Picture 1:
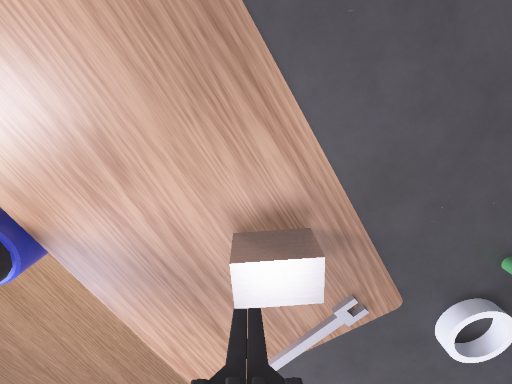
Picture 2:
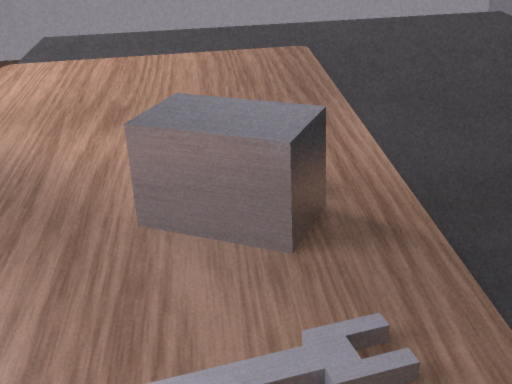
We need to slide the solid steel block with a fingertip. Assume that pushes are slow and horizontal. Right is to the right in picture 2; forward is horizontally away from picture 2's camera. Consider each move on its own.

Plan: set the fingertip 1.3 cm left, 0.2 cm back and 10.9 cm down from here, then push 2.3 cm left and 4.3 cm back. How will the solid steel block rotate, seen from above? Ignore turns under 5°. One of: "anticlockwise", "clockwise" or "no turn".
anticlockwise

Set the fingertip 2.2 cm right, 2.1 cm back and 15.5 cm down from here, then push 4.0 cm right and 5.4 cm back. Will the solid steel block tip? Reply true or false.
false

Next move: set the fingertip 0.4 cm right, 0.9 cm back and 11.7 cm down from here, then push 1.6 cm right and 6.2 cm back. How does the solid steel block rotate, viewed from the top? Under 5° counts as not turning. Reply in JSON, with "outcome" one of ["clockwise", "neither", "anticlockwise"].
{"outcome": "clockwise"}

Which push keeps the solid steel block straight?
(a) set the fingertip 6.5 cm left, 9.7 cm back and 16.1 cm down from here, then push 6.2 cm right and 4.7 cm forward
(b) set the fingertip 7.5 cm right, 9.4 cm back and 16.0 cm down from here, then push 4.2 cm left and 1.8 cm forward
(b)

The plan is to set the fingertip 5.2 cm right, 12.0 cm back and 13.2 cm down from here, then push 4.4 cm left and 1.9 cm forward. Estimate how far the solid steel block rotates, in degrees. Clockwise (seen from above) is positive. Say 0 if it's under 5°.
21

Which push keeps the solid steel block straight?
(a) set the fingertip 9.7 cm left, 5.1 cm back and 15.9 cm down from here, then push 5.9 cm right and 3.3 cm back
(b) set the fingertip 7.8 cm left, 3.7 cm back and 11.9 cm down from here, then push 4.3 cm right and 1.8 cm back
(b)

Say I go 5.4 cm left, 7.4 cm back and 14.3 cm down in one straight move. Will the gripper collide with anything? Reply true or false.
true
